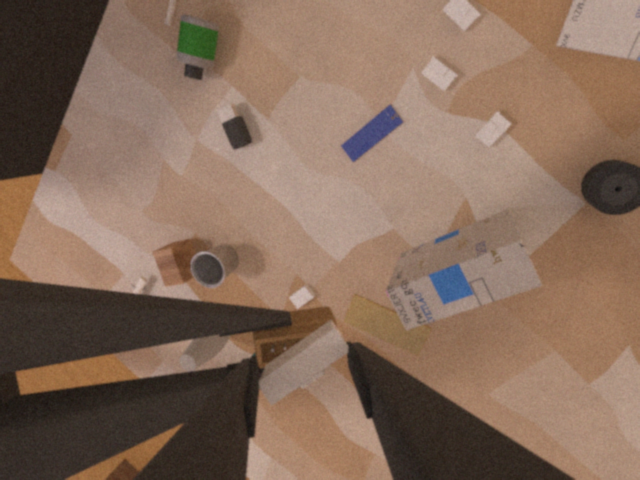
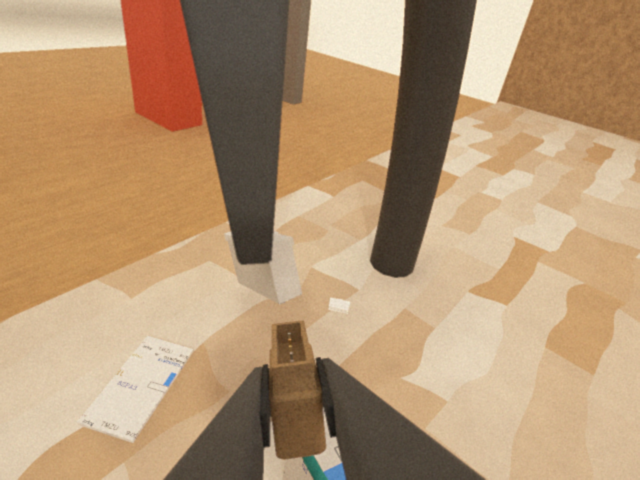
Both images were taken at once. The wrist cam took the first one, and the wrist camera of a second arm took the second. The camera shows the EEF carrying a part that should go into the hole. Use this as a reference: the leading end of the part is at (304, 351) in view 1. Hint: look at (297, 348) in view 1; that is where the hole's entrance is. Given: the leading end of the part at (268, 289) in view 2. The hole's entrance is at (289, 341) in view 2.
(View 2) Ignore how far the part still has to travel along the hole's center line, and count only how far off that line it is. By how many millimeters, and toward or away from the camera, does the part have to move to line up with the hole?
2.4 mm toward the camera.
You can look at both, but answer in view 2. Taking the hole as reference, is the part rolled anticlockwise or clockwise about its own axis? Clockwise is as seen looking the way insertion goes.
Anticlockwise
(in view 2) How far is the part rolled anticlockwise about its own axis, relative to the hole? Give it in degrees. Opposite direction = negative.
28
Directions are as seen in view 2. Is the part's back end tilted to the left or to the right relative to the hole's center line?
Left
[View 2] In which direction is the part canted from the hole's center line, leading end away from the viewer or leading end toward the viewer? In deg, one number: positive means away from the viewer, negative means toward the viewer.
4
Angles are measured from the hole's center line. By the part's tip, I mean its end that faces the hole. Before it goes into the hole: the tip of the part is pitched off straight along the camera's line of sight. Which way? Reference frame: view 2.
Away from the lens
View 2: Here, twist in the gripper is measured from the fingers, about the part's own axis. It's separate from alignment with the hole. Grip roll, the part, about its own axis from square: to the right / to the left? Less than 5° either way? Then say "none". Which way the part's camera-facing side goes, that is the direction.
Right
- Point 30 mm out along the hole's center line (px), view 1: (301, 389)
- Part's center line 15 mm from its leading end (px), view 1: (303, 366)
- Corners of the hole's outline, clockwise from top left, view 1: (259, 343), (331, 333), (334, 353), (262, 363)
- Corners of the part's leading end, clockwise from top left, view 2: (238, 283), (259, 275), (302, 294), (279, 305)
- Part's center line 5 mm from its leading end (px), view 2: (264, 271)
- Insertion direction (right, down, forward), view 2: [0.08, 0.98, 0.19]
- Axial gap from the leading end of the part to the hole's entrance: 14.5 mm
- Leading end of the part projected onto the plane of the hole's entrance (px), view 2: (273, 339)
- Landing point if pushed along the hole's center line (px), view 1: (302, 335)
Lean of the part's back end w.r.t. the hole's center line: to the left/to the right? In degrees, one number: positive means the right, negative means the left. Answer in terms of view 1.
-4
